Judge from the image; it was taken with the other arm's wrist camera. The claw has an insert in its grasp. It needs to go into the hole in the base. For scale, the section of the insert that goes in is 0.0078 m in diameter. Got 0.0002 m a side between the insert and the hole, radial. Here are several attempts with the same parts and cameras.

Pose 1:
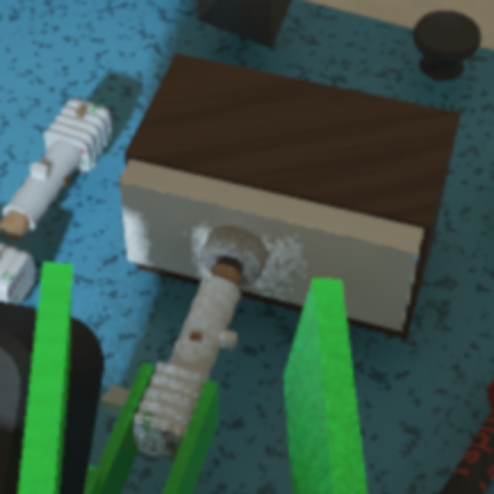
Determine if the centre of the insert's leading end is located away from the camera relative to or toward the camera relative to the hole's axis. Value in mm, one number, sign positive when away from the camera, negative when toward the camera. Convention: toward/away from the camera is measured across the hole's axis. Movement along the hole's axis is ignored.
0.0
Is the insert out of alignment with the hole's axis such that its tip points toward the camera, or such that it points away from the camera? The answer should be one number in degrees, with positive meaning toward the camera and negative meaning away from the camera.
0.0
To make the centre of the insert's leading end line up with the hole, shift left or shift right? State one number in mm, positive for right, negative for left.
0.0

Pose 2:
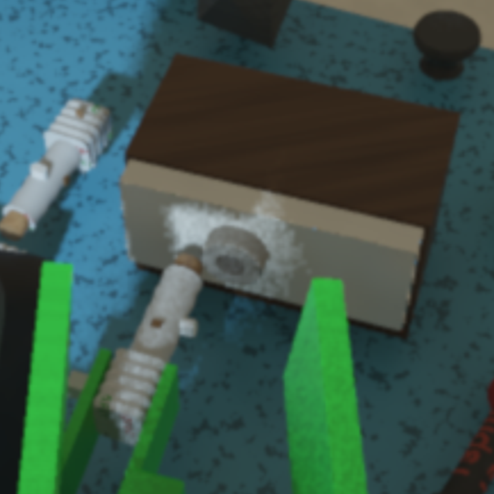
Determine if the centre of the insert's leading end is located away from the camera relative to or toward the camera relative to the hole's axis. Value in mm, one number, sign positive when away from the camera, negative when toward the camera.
5.0
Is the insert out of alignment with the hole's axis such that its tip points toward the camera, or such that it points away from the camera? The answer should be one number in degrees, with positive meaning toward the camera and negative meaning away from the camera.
-0.5
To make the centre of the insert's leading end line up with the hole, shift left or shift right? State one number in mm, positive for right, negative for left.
10.3

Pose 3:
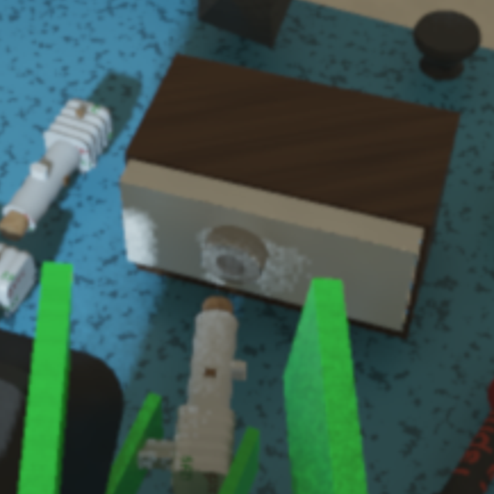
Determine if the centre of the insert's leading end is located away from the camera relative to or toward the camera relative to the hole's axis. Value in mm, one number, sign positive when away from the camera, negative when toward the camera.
1.1
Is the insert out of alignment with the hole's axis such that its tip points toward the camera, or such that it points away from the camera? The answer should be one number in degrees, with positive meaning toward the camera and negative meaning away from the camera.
-5.9
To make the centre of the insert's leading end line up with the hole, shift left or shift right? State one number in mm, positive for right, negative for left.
-1.0

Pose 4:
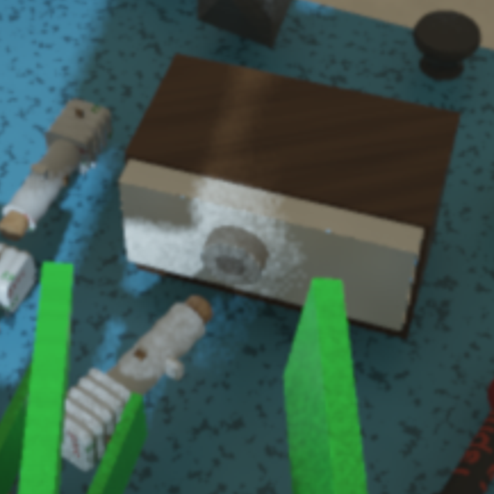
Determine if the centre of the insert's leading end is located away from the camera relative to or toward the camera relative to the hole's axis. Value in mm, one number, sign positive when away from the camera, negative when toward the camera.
3.5
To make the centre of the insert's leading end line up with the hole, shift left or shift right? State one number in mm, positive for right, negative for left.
2.9

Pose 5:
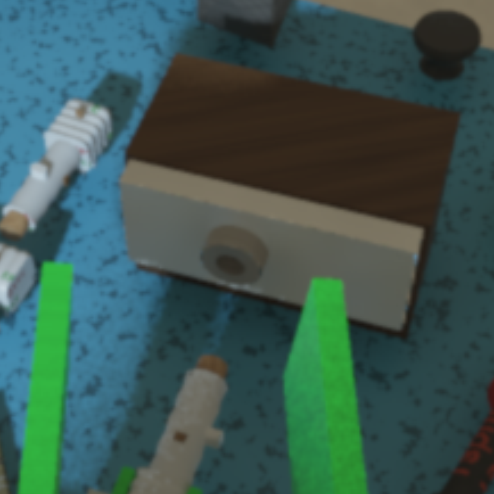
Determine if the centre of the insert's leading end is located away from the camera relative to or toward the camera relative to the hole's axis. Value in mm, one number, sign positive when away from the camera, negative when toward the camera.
2.2
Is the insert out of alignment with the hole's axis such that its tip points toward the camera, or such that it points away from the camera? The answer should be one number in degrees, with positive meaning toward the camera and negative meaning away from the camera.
0.0
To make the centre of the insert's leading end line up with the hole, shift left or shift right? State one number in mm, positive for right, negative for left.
-5.3

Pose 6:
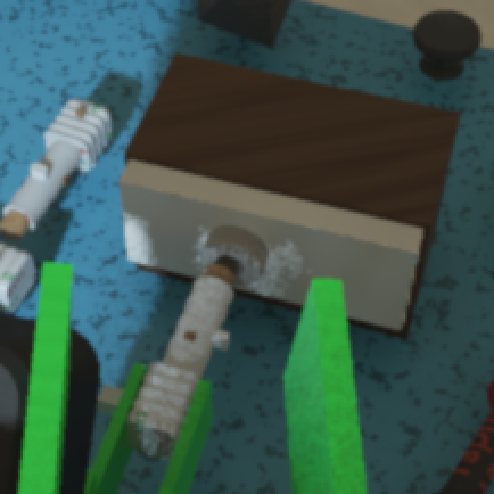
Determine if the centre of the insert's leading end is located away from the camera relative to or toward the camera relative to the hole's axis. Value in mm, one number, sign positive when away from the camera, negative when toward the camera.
1.0
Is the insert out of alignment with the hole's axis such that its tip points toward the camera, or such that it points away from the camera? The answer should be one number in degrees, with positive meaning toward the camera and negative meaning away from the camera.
0.0
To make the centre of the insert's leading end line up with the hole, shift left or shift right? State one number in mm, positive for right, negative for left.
1.6

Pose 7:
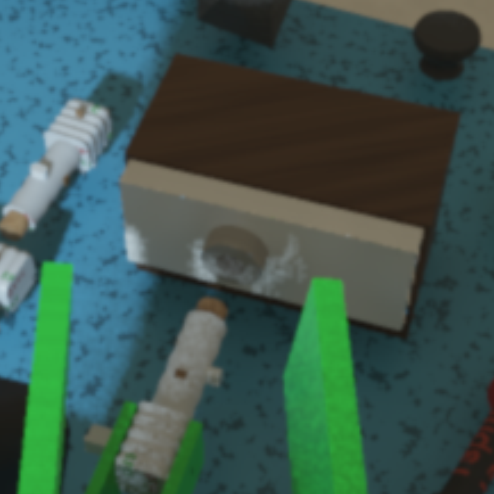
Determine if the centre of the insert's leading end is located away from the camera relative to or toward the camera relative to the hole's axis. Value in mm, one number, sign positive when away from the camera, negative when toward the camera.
-0.2
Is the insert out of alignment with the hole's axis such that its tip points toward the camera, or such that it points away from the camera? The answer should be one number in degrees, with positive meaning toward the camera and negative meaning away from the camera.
0.1
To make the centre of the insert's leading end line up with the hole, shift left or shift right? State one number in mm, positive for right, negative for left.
0.1

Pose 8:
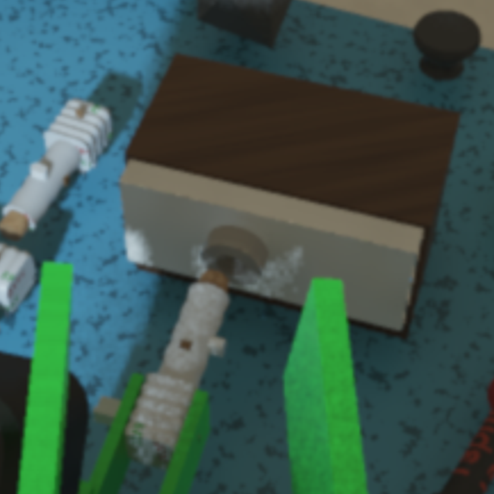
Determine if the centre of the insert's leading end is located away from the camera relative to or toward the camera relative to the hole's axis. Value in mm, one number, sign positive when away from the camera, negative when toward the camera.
1.2
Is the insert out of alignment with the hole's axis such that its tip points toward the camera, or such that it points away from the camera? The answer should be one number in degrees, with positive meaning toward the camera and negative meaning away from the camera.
1.4
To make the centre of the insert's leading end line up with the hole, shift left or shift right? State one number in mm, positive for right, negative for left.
2.3
